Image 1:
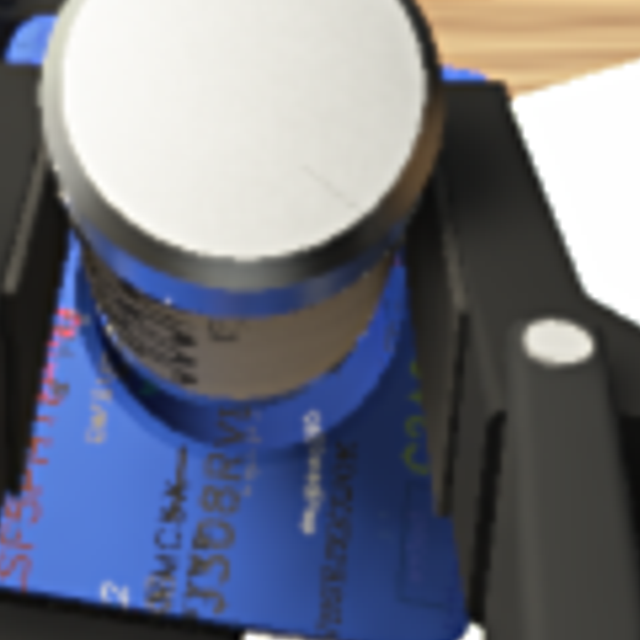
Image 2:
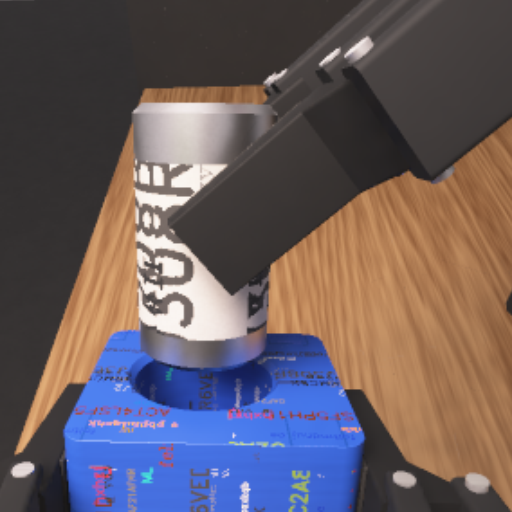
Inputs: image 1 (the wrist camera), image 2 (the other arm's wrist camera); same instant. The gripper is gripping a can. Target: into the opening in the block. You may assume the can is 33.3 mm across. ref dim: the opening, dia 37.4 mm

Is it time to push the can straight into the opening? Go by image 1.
Yes. It's lined up and straight, so slide it straight in.
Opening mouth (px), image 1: [247, 281]
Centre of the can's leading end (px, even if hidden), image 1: [236, 260]
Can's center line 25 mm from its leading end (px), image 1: [238, 199]
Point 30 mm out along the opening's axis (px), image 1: [252, 213]
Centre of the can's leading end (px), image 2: [202, 347]
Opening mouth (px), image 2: [204, 372]
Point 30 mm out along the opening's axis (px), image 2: [205, 266]
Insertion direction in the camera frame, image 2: [-0.02, 0.95, 0.32]
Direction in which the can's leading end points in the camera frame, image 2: [-0.01, 0.95, 0.32]
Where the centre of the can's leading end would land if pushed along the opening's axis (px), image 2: [202, 374]
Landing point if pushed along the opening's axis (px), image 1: [235, 276]
